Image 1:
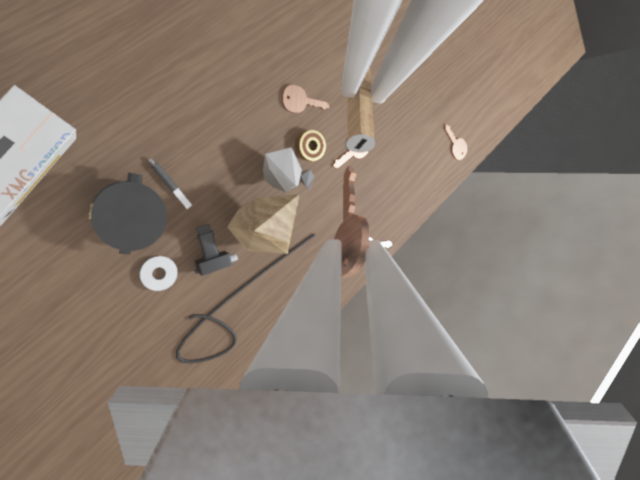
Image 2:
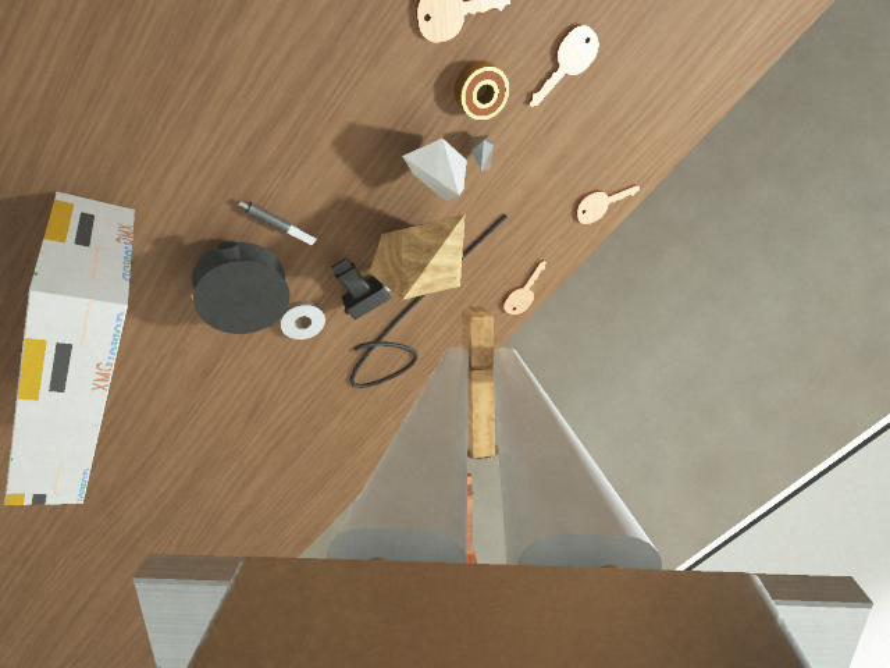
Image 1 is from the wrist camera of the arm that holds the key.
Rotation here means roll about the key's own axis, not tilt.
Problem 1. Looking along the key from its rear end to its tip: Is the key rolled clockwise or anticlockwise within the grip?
Clockwise

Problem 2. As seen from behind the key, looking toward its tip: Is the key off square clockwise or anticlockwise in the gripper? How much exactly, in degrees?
28 degrees clockwise

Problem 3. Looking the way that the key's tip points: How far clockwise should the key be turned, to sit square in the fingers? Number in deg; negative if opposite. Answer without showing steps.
-28

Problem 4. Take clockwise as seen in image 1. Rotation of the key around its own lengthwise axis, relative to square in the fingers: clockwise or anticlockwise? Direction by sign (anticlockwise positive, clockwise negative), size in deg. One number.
-28
